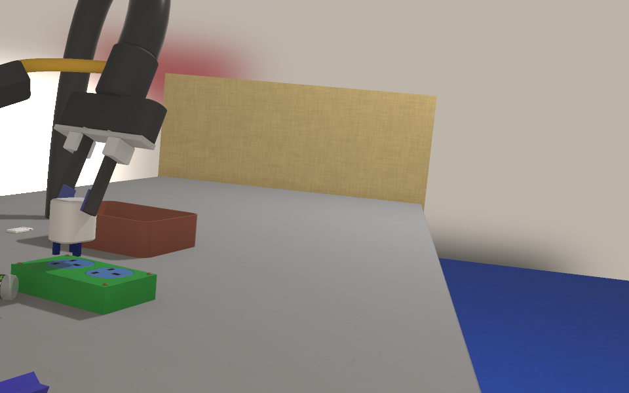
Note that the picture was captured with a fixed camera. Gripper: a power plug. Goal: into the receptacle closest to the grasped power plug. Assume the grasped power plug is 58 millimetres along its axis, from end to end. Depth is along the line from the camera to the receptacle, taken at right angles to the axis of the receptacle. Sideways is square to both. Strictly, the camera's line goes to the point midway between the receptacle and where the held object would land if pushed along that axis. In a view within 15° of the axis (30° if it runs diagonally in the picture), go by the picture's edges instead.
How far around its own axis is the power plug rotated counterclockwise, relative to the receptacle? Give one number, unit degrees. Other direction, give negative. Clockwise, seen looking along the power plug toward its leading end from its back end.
0
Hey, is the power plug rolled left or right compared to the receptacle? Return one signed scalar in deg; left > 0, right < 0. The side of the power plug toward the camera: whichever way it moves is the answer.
0
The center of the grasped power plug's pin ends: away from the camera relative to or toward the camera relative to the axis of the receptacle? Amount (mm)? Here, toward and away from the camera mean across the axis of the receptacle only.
Can't tell exactly from this view: somewhere between 15.0 mm toward and 4.0 mm away. A closer look or another angle would help.
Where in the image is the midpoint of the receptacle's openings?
(70, 263)
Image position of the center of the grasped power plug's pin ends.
(71, 254)
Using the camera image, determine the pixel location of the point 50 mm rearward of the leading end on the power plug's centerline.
(74, 207)
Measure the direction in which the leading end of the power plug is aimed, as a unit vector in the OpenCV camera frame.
[-0.10, 0.99, 0.09]
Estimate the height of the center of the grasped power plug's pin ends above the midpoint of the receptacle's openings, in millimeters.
9.2 mm
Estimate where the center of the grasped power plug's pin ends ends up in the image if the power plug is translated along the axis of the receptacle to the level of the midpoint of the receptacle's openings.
(70, 263)
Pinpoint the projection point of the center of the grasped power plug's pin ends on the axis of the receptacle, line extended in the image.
(71, 254)
